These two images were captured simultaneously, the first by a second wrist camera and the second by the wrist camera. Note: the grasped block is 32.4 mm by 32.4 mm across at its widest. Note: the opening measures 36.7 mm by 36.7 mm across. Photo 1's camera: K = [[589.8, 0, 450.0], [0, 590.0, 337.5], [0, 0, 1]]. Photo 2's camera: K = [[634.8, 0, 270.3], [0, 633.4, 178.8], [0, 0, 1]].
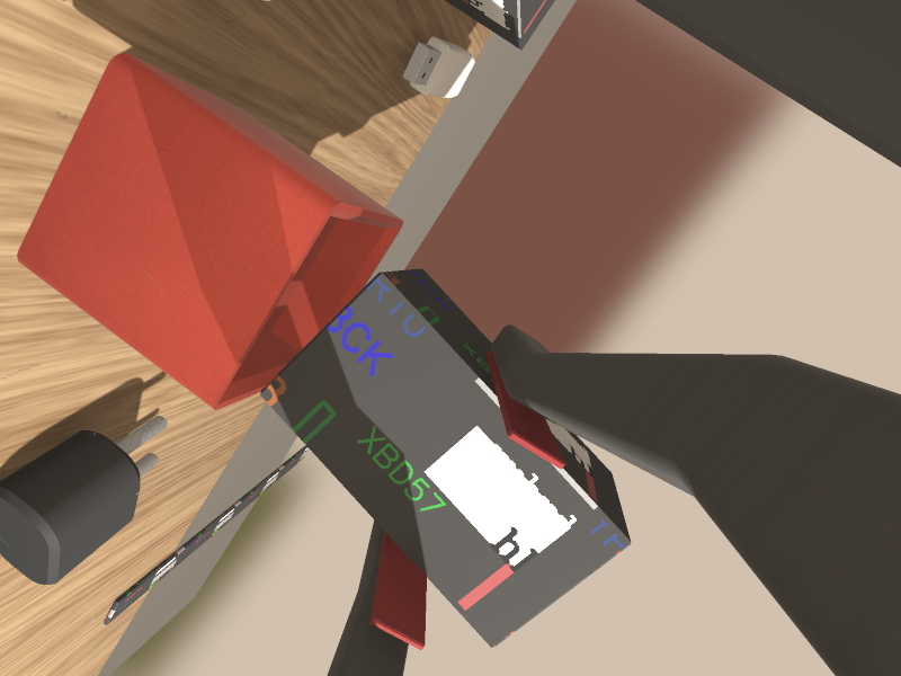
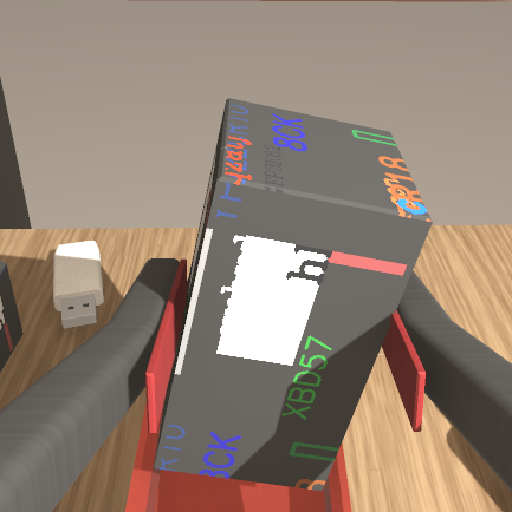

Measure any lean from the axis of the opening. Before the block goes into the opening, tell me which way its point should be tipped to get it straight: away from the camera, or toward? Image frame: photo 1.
Away

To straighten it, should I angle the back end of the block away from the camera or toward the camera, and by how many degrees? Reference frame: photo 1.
Toward the camera, 5 degrees

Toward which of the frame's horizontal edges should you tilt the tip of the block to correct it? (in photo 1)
Toward the bottom edge

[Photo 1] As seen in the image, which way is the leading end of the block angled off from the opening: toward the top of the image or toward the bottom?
top

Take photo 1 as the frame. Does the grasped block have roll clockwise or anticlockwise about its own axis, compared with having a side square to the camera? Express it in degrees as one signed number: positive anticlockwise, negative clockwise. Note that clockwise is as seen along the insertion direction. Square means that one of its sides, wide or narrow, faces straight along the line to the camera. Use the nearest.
19
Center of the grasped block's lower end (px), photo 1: (348, 323)
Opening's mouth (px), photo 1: (320, 303)
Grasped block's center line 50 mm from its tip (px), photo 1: (515, 504)
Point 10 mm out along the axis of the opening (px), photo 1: (359, 332)
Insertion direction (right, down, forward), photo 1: [-0.81, -0.58, 0.09]
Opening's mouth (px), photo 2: (240, 436)
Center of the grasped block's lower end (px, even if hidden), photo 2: (240, 413)
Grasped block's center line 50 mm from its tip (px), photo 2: (298, 217)
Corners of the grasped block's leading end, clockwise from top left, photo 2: (175, 350), (306, 371), (318, 489), (156, 468)
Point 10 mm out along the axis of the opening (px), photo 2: (240, 404)
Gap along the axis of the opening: 6.9 mm
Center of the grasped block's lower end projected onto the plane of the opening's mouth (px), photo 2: (240, 435)
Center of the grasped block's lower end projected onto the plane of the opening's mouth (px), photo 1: (321, 303)

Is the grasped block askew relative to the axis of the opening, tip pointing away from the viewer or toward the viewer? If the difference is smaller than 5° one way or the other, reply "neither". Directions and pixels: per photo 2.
neither
